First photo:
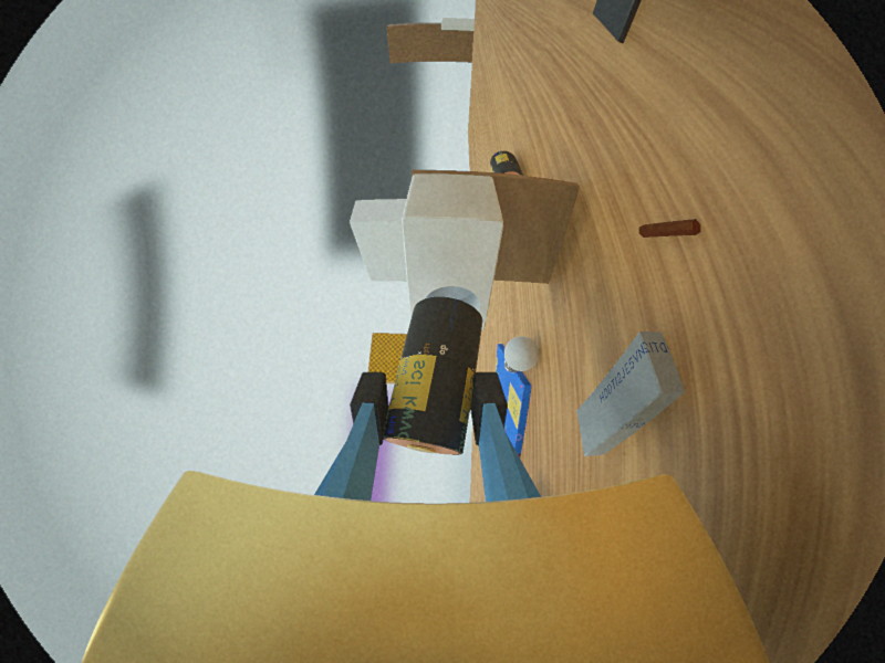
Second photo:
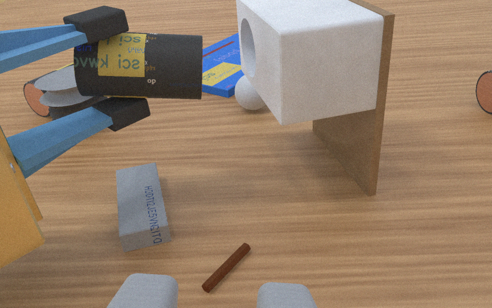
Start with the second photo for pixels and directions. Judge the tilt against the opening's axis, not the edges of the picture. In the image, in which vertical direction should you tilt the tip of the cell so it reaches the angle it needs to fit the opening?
Up
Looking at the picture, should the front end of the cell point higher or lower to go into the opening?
higher
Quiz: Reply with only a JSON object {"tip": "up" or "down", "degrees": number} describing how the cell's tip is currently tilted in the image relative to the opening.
{"tip": "down", "degrees": 11}
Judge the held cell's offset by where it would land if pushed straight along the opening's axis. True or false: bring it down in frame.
False
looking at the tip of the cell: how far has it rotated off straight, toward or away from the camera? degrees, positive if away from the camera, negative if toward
-6°
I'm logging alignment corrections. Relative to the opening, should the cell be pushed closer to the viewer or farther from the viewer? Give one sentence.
It should be pushed farther from the viewer.
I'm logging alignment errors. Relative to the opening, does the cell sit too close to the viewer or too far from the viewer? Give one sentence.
It sits too close to the viewer.
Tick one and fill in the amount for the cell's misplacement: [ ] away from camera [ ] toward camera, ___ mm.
Toward camera, 27.7 mm
